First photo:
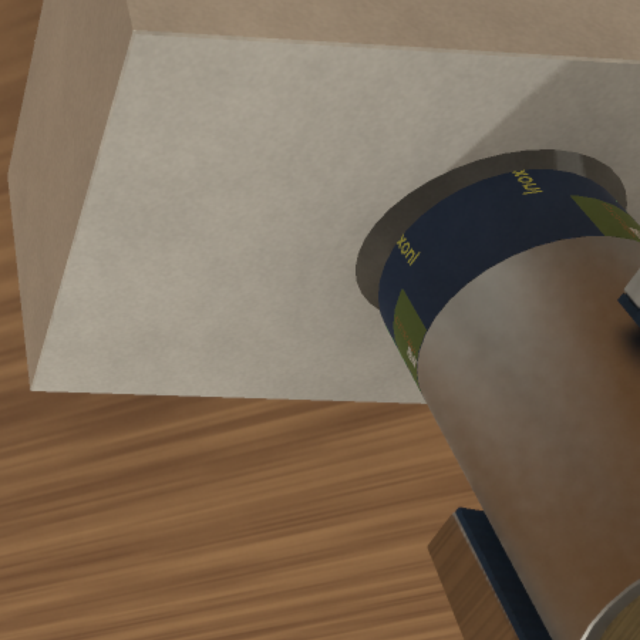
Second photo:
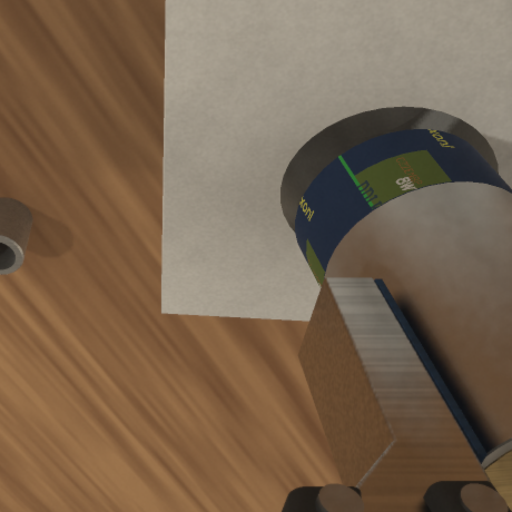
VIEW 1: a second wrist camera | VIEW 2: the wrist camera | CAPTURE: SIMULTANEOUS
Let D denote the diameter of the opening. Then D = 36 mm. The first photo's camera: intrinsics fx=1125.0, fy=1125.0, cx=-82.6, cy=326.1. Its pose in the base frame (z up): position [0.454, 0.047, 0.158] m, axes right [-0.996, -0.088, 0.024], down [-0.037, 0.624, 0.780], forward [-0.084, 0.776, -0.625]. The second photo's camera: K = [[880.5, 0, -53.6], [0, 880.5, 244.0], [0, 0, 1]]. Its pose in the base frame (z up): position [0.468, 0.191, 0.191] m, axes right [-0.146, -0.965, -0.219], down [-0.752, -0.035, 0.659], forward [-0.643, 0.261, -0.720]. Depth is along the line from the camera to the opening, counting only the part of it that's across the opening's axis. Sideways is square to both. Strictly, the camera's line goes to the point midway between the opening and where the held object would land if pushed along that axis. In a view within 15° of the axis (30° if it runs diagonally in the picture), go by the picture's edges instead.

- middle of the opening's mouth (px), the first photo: [486, 244]
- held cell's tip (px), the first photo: [499, 271]
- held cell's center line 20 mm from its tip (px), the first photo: [564, 363]
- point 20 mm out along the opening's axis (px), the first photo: [538, 356]
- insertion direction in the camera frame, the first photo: [-0.02, -0.78, 0.62]
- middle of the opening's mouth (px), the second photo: [385, 190]
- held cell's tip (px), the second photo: [389, 207]
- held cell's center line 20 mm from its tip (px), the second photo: [438, 280]
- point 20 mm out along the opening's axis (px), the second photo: [401, 264]
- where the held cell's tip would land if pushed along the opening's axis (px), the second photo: [385, 190]
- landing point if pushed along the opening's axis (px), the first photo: [486, 244]
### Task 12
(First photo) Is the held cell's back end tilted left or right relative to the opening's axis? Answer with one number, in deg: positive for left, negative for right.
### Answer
-6.6
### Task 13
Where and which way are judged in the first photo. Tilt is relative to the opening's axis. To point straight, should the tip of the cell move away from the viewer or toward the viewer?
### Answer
toward
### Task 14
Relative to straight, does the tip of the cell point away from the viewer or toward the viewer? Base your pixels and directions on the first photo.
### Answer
away
